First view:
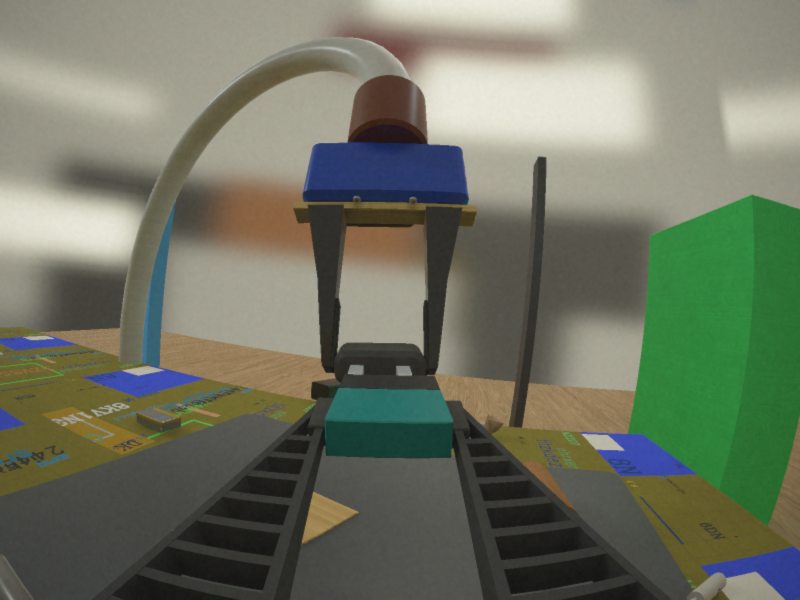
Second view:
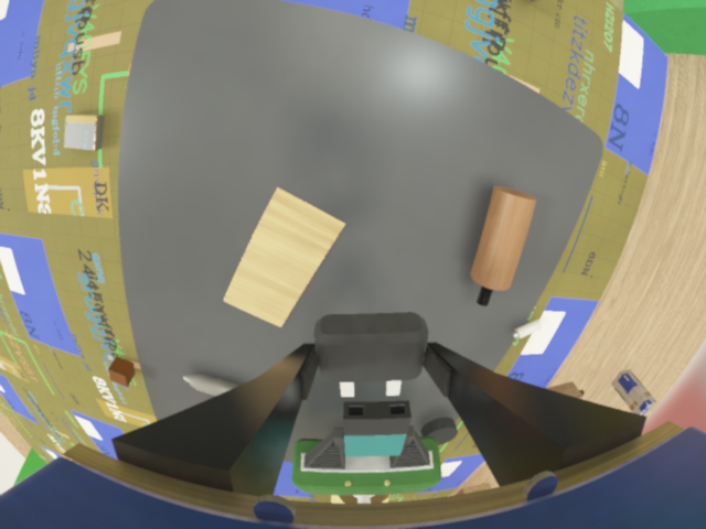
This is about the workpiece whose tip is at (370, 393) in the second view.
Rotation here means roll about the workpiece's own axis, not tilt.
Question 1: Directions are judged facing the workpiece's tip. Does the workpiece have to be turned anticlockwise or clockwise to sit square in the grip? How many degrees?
0 degrees
